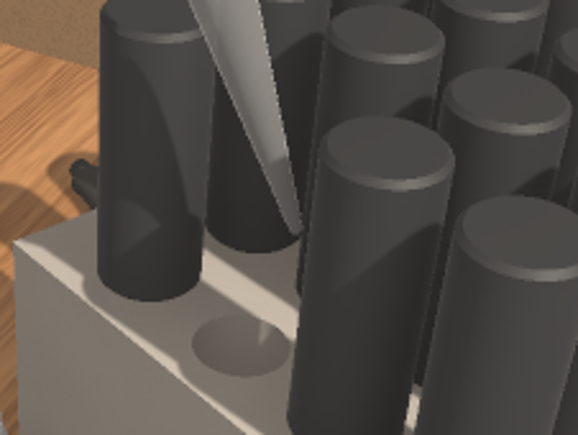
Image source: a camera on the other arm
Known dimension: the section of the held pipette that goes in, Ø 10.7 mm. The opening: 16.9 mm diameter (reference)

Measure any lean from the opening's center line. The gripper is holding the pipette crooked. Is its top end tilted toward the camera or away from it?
toward
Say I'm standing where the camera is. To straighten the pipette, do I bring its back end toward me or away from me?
Away
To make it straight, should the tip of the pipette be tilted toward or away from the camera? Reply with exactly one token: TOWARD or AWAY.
TOWARD
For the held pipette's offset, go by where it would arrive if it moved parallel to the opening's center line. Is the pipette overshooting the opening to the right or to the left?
right
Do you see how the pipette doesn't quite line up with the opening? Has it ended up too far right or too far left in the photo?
It's ended up too far right.
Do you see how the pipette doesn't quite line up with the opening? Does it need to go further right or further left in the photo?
It needs to go further left.
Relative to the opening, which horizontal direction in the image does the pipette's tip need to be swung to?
Left
